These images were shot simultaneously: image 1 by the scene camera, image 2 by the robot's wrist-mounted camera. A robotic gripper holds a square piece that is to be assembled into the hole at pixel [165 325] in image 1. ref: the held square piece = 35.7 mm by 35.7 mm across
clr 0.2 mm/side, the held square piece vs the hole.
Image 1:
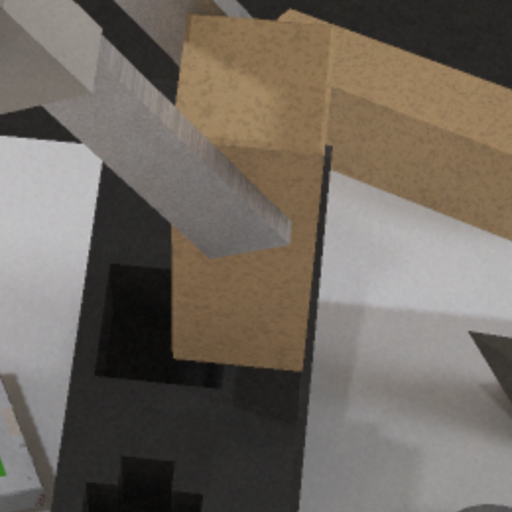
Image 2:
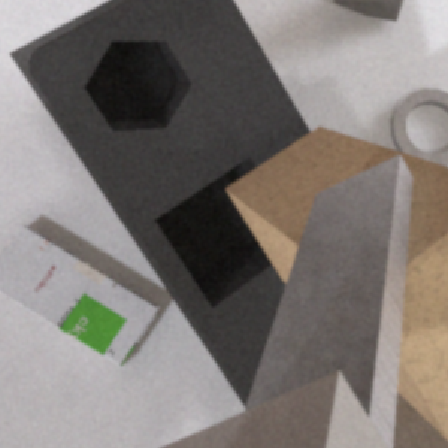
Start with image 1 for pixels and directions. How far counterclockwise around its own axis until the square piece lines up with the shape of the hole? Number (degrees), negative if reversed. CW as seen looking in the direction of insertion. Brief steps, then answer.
Across its tip, its midline runs from (184, 303) to (303, 315)
Matched to the hole, that would run from (184, 303) to (303, 315)
So it's rolled about 0°
So: 0
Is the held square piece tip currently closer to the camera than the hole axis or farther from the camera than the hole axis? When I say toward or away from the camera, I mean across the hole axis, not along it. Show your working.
Image 1: tip at (243, 309), hole at (165, 325)
Image 2: tip at (299, 201), hole at (231, 231)
Let g be the gap along the axis, d the offset away from image 1's camera, and s the offset to the right in image 1
s ≈ 22.0 mm
In image 1 it looks 4.1 mm out along the axis: 0.45 g + 0.89 d - 0.03 s = 4.1
In image 2 it looks 9.0 mm out along the axis: 0.31 g - 0.94 d + 0.11 s = 9.0
Solving: g = 14.8 mm, d = -2.1 mm
So: closer
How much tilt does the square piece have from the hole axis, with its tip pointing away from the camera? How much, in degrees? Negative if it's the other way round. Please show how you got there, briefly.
If it were straight, the square piece would be seen about 27° from end-on
It's seen about 27° from end-on
Its back end leans 27 - 27 = 0°
So: 0
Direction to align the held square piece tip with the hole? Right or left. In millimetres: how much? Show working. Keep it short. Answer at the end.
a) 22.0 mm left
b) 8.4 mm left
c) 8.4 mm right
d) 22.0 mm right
Tip at (243, 309), hole at (165, 325)
Gap along the axis ≈ 14.8 mm
Pushed straight in, it lands at (242, 332)
Its miss has a component of 77.4 px right
Scale that way ≈ 3.52 px/mm
Offset = 77.4 / 3.52 = 22.0 mm
So: a
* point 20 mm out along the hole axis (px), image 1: (164, 293)
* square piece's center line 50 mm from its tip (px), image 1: (248, 222)
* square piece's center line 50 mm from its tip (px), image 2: (355, 235)
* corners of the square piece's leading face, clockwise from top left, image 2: (230, 189), (317, 131), (364, 212), (282, 272)
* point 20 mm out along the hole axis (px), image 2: (245, 245)
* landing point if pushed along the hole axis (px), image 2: (286, 193)
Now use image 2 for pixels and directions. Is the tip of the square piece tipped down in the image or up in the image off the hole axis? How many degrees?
0°
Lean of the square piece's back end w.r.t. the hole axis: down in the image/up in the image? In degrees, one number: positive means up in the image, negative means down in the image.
0
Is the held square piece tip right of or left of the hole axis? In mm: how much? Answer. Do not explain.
right, 19.0 mm
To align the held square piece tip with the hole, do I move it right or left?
left
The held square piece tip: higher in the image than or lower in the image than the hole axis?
higher
